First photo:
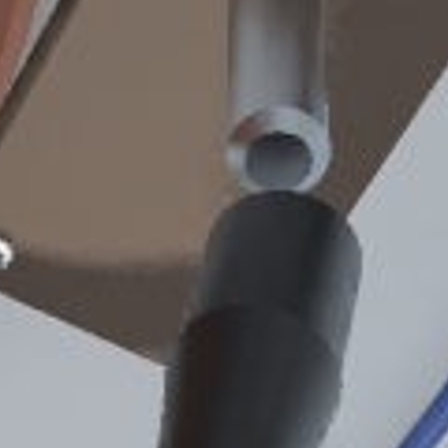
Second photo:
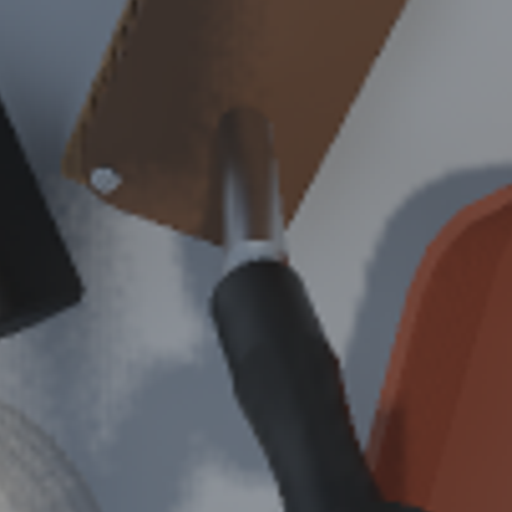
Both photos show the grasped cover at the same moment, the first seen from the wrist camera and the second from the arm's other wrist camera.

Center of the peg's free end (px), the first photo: (278, 161)
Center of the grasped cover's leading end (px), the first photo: (284, 256)
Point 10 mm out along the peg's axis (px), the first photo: (280, 217)
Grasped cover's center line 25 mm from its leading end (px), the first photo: (242, 422)
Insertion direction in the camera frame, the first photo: [0.05, -0.56, 0.83]
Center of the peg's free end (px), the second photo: (257, 272)
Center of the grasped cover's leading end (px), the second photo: (258, 300)
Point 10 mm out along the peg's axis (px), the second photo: (261, 311)
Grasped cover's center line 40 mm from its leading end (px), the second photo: (324, 481)
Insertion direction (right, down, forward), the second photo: [-0.12, -0.61, 0.78]
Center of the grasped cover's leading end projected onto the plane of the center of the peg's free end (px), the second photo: (253, 256)
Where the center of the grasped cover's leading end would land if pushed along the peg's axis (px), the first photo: (282, 189)
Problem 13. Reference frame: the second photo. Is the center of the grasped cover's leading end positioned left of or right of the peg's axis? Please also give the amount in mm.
Left, 0.4 mm
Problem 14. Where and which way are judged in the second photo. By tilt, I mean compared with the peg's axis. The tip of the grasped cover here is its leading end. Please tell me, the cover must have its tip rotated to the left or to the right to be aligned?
To the right.
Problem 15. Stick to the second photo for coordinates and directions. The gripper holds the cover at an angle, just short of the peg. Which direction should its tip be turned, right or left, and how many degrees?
Right, 8.4 degrees
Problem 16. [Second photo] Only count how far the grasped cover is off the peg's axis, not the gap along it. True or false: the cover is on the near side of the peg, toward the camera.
True
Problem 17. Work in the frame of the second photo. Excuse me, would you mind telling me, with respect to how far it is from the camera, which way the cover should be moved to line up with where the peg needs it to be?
Farther from the camera
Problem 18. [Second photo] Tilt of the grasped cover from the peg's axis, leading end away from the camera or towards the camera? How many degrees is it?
Away, 0.3 deg
